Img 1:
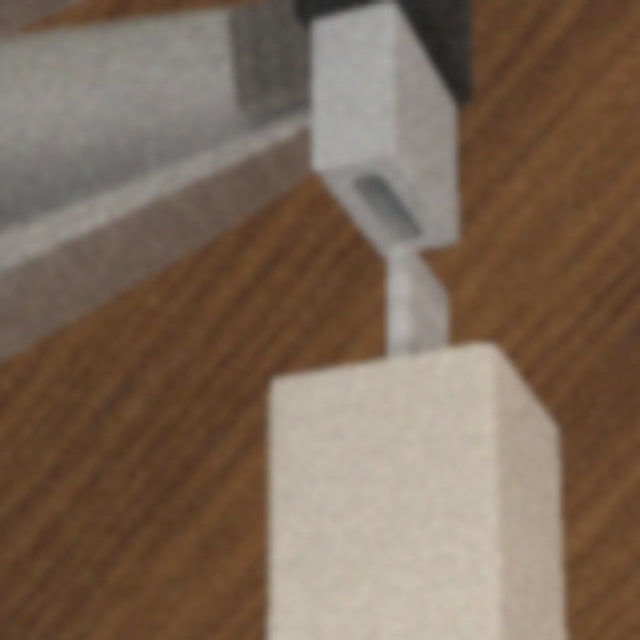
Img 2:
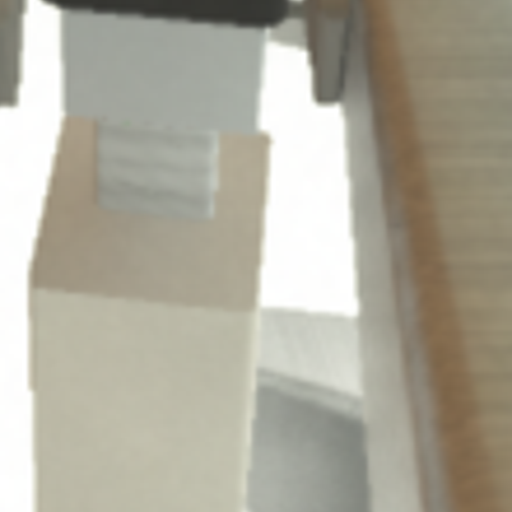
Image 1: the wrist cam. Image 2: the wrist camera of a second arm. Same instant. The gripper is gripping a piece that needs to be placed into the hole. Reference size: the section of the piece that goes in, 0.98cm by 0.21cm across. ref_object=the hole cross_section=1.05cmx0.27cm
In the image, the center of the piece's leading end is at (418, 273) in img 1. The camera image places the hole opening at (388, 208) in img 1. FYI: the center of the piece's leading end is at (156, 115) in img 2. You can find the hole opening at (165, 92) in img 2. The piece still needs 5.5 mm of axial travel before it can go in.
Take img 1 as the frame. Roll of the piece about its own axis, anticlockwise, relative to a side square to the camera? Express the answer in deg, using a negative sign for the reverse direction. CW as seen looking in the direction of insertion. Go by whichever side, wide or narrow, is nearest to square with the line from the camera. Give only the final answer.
20
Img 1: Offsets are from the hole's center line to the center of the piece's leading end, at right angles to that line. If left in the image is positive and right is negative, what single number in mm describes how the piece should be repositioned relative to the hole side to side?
+2.4 mm
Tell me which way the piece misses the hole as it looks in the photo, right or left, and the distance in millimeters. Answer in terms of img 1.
Right, 2.4 millimeters
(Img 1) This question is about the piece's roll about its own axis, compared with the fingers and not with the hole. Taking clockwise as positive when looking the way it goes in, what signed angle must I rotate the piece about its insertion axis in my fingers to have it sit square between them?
21°
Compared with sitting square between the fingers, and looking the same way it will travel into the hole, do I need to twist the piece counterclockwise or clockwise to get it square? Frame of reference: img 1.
clockwise
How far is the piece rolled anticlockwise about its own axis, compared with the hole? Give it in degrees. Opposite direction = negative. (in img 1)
0
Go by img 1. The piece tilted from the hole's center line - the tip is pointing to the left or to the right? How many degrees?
0°
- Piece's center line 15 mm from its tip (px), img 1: (421, 453)
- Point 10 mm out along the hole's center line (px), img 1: (389, 326)
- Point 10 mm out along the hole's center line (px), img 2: (164, 176)
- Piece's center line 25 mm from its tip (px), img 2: (152, 303)
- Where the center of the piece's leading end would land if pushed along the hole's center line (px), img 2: (157, 68)
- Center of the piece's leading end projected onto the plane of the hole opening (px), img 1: (417, 209)
